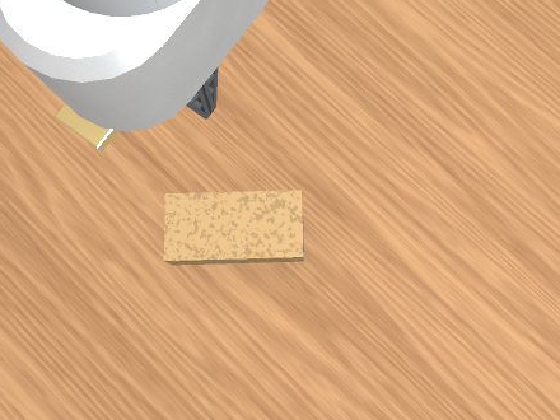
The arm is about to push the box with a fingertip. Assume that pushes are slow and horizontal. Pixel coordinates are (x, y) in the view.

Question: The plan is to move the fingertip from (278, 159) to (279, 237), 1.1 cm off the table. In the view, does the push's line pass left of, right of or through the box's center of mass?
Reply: Right of it

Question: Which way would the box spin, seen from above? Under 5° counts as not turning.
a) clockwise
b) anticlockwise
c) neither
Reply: a
